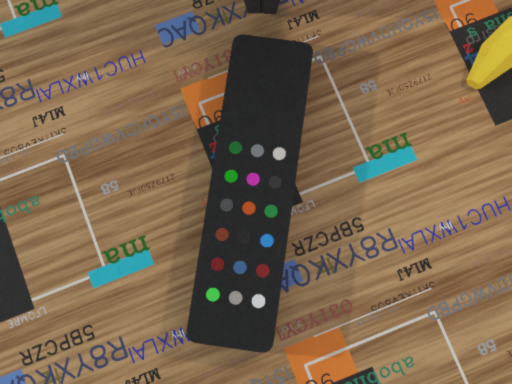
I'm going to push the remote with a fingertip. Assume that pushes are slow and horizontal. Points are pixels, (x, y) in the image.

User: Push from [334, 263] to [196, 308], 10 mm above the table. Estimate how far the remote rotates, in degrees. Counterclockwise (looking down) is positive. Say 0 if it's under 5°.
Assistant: -30
